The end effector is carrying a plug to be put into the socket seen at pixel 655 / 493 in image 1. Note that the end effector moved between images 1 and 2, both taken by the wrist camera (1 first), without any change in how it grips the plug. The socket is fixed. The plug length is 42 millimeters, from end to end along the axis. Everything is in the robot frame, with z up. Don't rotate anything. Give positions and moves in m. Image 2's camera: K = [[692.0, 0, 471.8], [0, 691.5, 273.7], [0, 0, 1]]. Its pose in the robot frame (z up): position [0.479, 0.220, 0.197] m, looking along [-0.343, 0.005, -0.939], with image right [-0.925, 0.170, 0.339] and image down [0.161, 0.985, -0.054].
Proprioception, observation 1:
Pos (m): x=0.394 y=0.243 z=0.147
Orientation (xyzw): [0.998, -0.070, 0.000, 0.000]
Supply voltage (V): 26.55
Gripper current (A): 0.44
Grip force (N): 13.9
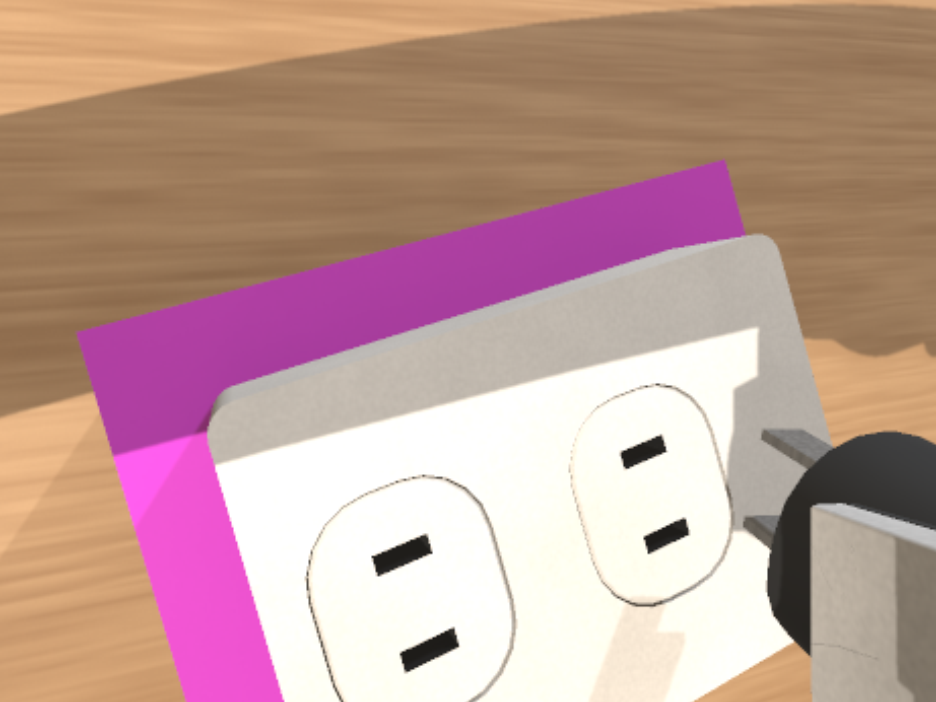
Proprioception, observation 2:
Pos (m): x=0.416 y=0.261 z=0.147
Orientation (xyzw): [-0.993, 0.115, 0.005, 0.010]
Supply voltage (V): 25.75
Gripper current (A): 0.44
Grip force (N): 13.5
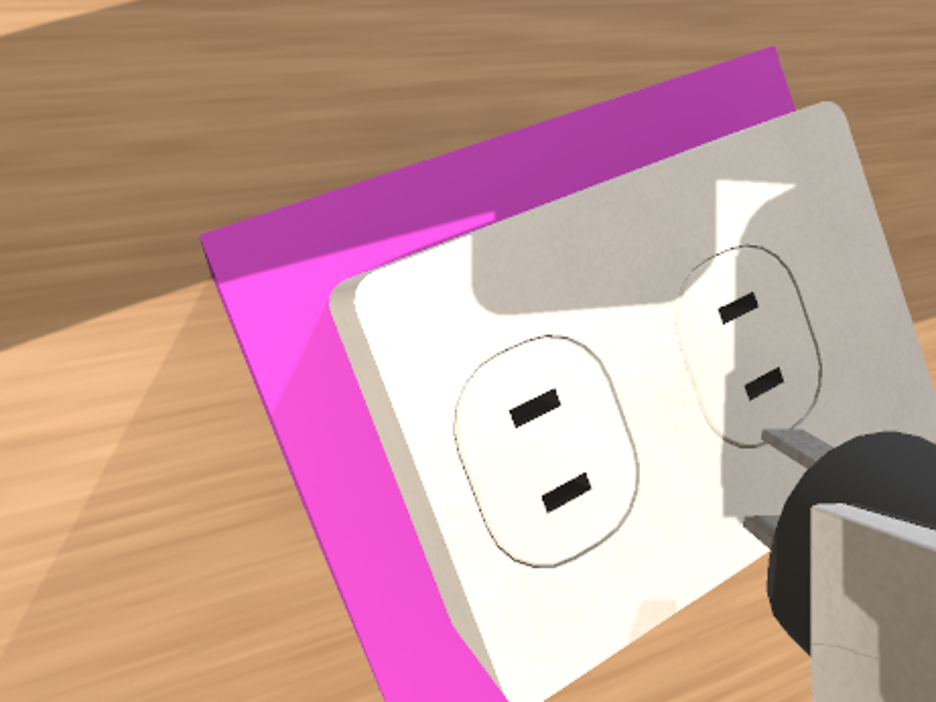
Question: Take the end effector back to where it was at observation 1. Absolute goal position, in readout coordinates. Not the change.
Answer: x=0.394 y=0.243 z=0.147
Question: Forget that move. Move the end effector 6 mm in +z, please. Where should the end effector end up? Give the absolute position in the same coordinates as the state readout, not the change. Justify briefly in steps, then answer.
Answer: Now at x=0.416 y=0.261 z=0.147
Move by x=0.000 y=0.000 z=0.006
x: 0.416 + 0.000 = 0.416
y: 0.261 + 0.000 = 0.261
z: 0.147 + 0.006 = 0.153
So: x=0.416 y=0.261 z=0.153
